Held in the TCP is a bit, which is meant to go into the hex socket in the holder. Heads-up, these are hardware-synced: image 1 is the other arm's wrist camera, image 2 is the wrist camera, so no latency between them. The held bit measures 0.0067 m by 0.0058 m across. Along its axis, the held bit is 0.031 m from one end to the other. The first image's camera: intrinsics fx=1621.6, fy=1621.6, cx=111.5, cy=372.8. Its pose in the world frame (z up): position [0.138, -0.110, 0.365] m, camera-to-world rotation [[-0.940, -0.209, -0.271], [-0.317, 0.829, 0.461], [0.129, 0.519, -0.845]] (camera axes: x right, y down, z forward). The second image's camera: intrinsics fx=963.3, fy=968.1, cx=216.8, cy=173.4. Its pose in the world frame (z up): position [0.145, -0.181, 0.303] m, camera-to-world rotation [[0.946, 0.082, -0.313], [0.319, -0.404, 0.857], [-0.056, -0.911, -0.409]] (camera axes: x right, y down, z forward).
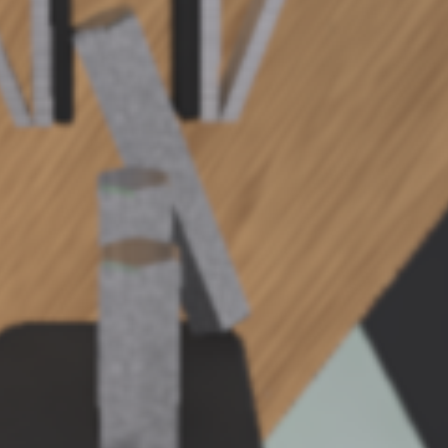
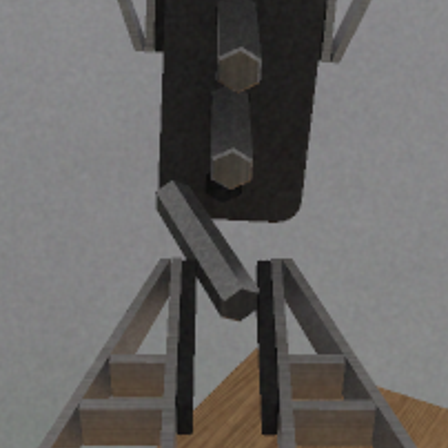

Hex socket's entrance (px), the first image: [130, 350]
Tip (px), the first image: [221, 320]
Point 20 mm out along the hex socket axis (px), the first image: [130, 149]
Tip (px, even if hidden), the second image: [171, 196]
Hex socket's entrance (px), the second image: [223, 184]
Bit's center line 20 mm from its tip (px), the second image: [213, 262]
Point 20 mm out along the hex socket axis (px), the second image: [224, 248]
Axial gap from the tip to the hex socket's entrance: 0.0024 m
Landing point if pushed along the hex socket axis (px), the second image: [172, 189]
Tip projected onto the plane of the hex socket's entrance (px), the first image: [220, 342]
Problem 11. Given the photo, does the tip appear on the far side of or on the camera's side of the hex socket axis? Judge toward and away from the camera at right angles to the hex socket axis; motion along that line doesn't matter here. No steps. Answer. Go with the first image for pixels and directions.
Far side
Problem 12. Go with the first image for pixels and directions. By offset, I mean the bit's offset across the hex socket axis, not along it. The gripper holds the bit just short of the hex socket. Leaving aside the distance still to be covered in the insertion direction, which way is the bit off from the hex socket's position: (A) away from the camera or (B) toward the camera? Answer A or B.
A
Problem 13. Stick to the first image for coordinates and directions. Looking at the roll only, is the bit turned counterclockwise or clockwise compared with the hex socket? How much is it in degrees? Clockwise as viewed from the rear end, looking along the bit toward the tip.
3° counterclockwise
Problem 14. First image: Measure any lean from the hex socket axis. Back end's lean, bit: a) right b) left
b
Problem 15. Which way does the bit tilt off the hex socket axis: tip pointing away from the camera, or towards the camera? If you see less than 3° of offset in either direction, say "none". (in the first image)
none
